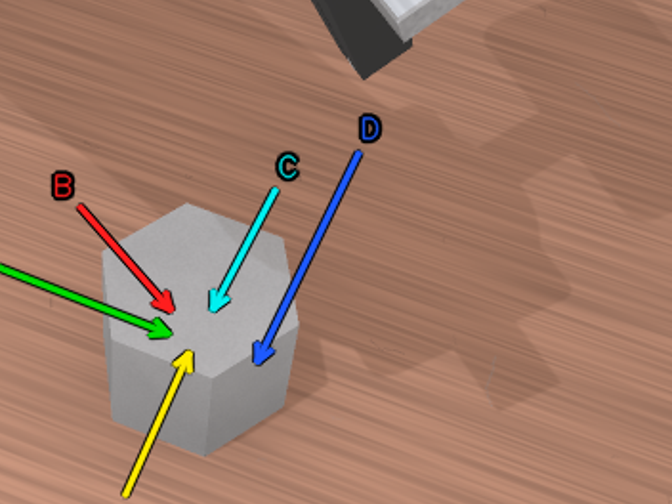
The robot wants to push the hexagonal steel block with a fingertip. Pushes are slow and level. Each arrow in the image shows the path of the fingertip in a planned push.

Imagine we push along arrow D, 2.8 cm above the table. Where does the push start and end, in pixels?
From [358, 153] to [257, 361]

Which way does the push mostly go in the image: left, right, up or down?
down

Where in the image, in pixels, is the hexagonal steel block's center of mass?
[195, 331]

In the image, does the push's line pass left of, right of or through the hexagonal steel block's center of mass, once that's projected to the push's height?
Right of it

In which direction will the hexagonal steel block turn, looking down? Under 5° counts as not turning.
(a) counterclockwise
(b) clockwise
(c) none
b
